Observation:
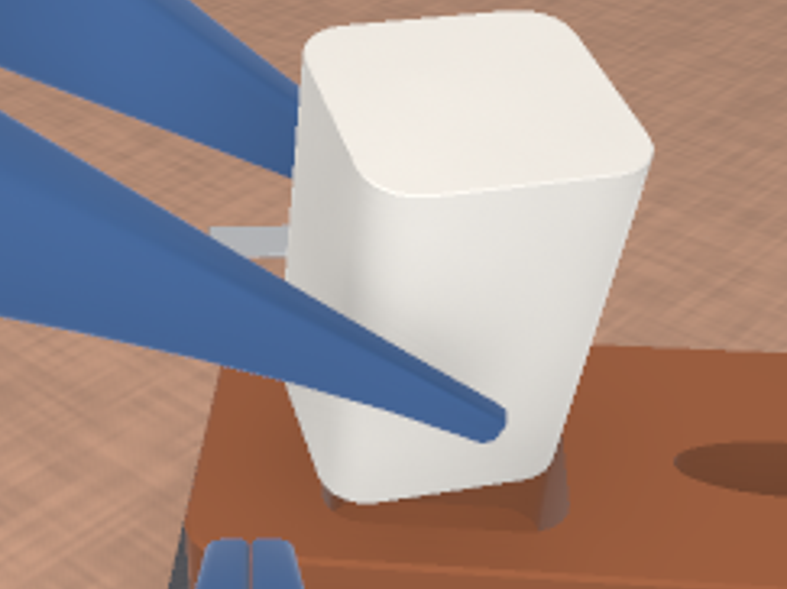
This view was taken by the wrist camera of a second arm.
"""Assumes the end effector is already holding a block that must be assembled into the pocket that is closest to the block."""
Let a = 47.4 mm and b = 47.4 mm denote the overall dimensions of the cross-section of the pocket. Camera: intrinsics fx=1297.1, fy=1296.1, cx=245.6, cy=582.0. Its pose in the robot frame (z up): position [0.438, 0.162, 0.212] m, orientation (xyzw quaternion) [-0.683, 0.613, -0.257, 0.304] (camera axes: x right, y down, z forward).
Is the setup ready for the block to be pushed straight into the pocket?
Not yet. Swing the block's top 5° left and 9° to the far side, pivoting on its lower end. Twist it 20° clockwise, as seen from its top. Move the block 7.2 mm right. Then slide it straight in.

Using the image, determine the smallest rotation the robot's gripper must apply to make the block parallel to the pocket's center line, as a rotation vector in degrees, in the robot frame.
[-5, 9, 0]

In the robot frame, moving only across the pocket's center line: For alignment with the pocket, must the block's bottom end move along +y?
no

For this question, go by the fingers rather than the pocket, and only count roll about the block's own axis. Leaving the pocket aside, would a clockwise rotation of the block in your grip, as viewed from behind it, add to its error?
No

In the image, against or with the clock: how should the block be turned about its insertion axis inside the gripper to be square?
with the clock

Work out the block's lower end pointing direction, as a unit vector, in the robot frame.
[0.16, 0.08, -0.98]
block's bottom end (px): [412, 404]
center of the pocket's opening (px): [445, 451]
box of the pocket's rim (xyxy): [318, 378, 572, 535]
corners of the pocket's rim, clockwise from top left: [335, 378], [558, 389], [572, 535], [318, 520]
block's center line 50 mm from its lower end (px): [455, 188]
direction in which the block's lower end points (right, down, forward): [-0.04, 0.61, 0.79]
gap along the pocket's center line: 10.7 mm
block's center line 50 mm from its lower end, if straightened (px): [431, 162]
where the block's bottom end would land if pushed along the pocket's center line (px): [408, 448]
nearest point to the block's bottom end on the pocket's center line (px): [449, 407]
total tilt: 10°
